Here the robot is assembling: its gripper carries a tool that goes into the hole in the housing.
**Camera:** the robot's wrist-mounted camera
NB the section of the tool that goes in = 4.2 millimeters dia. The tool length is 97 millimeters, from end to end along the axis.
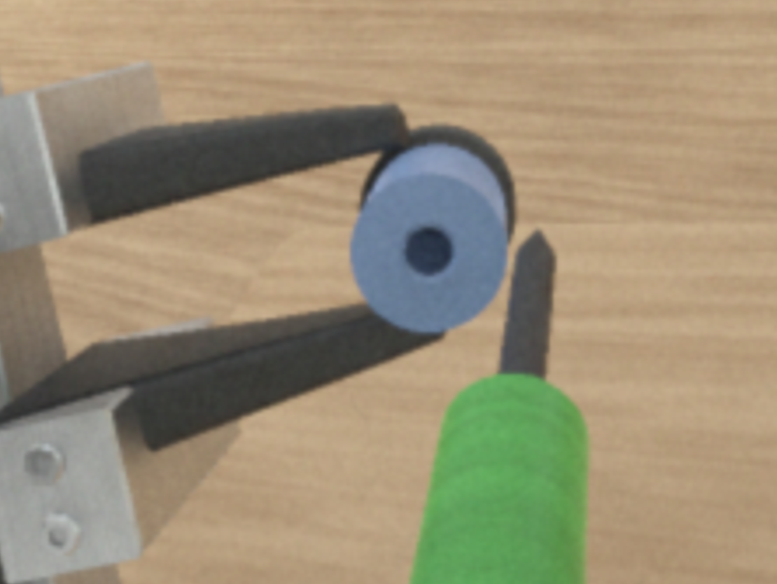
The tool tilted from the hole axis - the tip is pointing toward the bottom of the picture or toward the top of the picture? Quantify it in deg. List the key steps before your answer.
Tip at (538, 231)
50 mm back along its center line: (503, 535)
If it were straight, that would be at (563, 353)
The difference has a component of 191.8 px toward the bottom of the picture
At about 14.09 px/mm, that's 191.8 / 14.09 = 13.6 mm
Its tail end leans asin(13.6 / 50) = 16° that way, so its tip points toward the top of the picture
So: up, 16°
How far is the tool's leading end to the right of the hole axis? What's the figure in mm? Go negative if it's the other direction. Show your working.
Tip at (538, 231), hole at (428, 252)
Gap along the axis ≈ 0.2 mm
Pushed straight in, it lands at (538, 231)
Its miss has a component of 109.9 px to the right
Scale that way ≈ 9.52 px/mm
Offset = 109.9 / 9.52 = 11.5 mm
So: 11.5
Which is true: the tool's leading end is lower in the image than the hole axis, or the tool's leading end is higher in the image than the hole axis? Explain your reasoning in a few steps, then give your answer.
Tip at (538, 231), hole at (428, 252)
Gap along the axis ≈ 0.2 mm
Pushed straight in, it lands at (538, 231)
Its miss has a component of 22.0 px toward the top of the picture
Scale that way ≈ 9.55 px/mm
Offset = 22.0 / 9.55 = 2.3 mm
So: higher
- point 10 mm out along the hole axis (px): (424, 271)
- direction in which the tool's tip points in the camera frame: [0.11, -0.25, 0.96]
